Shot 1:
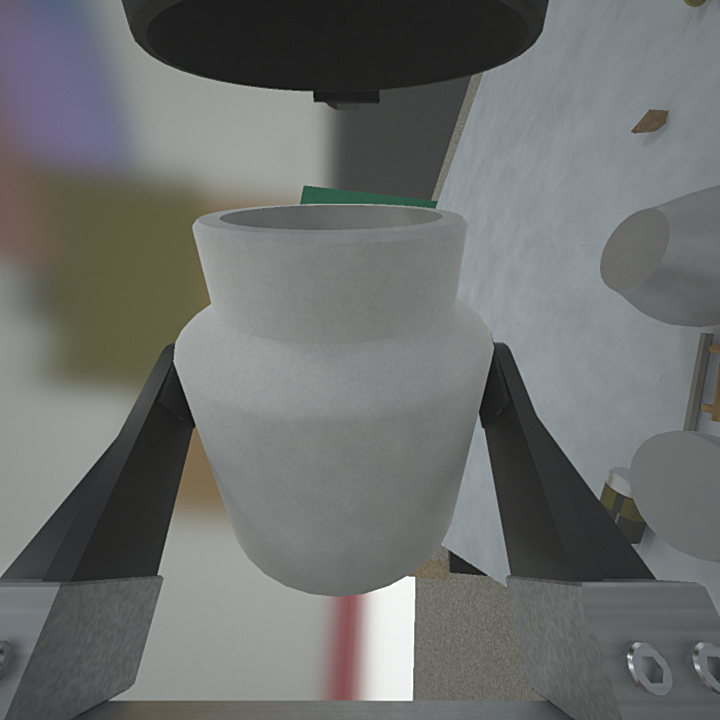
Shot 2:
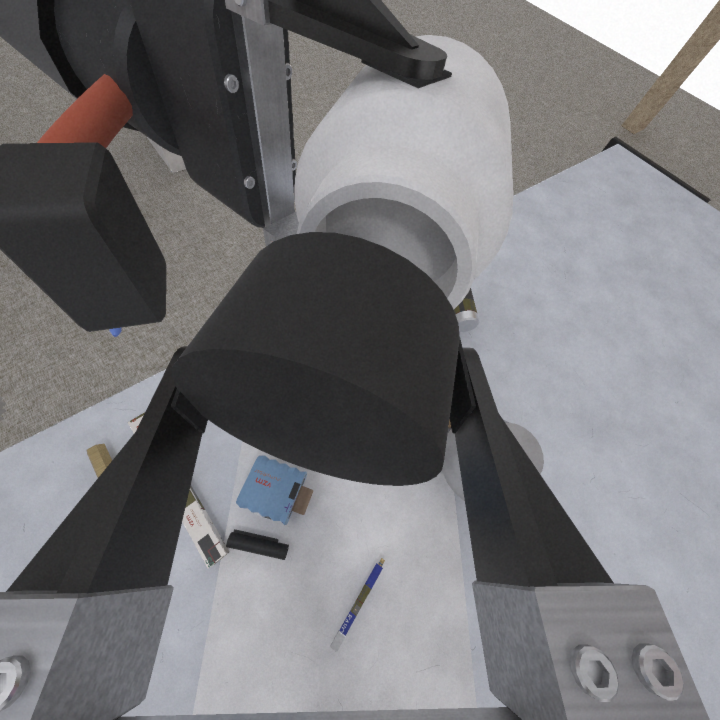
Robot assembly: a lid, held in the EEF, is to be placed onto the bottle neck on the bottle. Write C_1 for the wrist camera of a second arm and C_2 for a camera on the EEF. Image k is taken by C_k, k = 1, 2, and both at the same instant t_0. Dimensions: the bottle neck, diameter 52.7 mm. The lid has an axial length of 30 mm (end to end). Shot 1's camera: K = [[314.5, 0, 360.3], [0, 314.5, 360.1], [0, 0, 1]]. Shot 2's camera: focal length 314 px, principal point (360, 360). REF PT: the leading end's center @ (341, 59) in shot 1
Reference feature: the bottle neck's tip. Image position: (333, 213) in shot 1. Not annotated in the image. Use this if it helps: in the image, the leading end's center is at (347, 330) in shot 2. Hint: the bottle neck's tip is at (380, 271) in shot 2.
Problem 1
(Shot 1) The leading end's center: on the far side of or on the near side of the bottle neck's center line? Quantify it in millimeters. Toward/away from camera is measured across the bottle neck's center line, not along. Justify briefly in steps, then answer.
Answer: Shot 1: leading end at (341, 59), bottle neck at (333, 213)
Shot 2: leading end at (347, 330), bottle neck at (380, 271)
Let g be the gap along the axis, d the offset away from shot 1's camera, and s the offset to the right in shot 1
s ≈ 2.3 mm
In shot 1 it looks 21.8 mm out along the axis: 1.0 g + 0.1 d = 21.8
In shot 2 it looks -3.6 mm across the axis (right is positive): 0.99 d + 0.13 s = -3.6
Solving: g = 22.2 mm, d = -3.9 mm
Answer: 3.9 mm to the near side

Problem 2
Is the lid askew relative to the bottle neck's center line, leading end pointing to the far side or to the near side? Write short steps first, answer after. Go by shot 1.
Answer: If it were straight, the lid would be seen about 103° from end-on
It's seen about 101° from end-on
Its back end leans 103 - 101 = 2° to the near side, so its leading end points to the far side
Answer: far side

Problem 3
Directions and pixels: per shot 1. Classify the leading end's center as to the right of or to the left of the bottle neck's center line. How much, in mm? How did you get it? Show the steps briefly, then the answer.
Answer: Leading end at (341, 59), bottle neck at (333, 213)
Gap along the axis ≈ 22.3 mm
Pushed straight on, it lands at (345, 215)
Its miss has a component of 11.5 px right
Scale that way ≈ 5.07 px/mm
Offset = 11.5 / 5.07 = 2.3 mm
Answer: 2.3 mm right

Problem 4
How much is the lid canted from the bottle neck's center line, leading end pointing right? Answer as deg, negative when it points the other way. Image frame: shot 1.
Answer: 1
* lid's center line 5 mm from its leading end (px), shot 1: (339, 13)
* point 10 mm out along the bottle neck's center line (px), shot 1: (331, 154)
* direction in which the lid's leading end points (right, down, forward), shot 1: [0.02, 0.84, 0.54]
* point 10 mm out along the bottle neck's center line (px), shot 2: (373, 294)
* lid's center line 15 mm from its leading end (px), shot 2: (329, 377)
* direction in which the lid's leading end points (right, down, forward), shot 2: [0.27, -0.79, 0.55]
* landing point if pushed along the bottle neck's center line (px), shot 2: (367, 274)
